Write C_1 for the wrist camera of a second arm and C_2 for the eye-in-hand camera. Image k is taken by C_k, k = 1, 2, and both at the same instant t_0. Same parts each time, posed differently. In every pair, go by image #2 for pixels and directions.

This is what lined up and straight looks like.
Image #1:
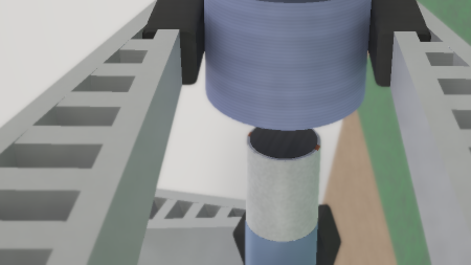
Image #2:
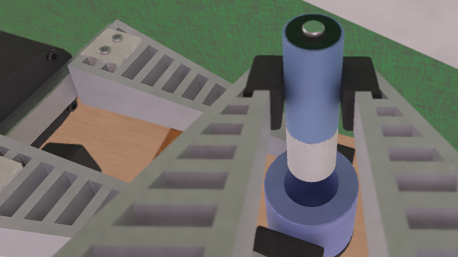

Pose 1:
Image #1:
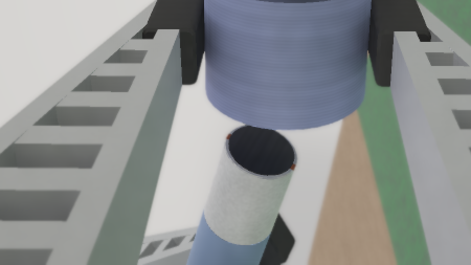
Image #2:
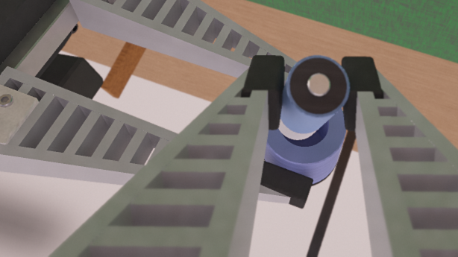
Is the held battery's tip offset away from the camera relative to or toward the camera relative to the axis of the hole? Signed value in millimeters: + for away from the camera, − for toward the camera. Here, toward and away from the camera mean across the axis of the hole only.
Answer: -3.6
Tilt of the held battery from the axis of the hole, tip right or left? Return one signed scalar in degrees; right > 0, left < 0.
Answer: -5
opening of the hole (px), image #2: [304, 123]
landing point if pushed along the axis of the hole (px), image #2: [296, 132]
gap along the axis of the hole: 12.1 mm

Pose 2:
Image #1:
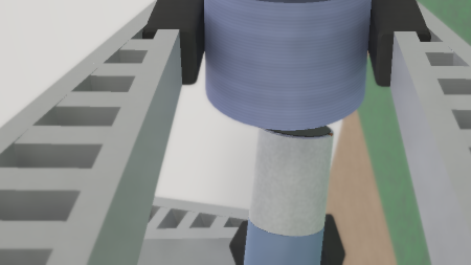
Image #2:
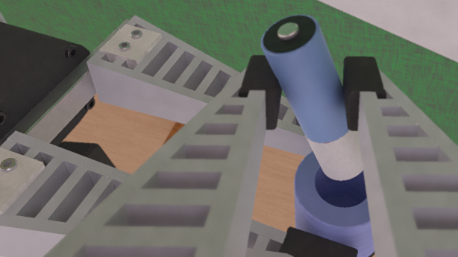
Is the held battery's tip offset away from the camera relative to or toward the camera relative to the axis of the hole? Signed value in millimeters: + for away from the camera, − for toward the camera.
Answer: 2.4
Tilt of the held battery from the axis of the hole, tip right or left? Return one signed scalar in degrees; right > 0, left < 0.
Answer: 18
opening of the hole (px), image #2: [343, 181]
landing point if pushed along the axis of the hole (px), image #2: [343, 174]
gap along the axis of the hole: 7.6 mm

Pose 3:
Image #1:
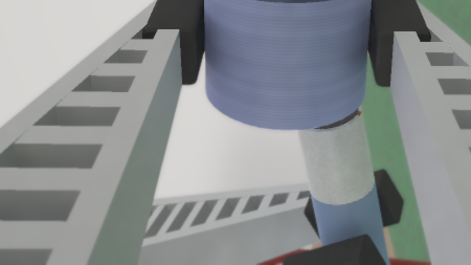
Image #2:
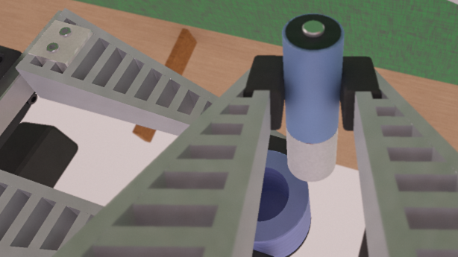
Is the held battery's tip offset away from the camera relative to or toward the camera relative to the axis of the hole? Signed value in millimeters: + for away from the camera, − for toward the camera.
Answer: 1.3
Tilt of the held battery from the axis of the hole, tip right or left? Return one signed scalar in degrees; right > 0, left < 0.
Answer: -5
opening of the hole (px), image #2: [261, 193]
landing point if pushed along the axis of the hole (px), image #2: [312, 177]
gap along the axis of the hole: 12.8 mm

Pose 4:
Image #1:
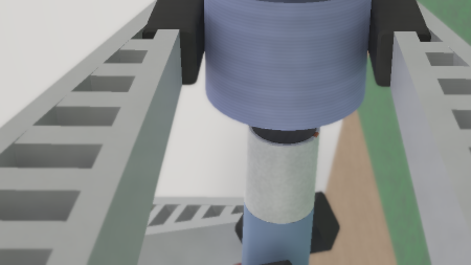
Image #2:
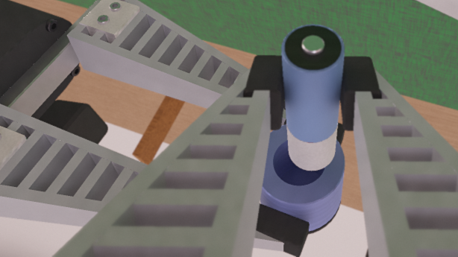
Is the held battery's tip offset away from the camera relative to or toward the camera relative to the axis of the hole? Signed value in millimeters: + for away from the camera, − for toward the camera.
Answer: -1.5
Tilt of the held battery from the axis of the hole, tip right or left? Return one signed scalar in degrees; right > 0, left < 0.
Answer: 0
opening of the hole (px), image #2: [299, 160]
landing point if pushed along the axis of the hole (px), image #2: [311, 164]
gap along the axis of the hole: 10.1 mm
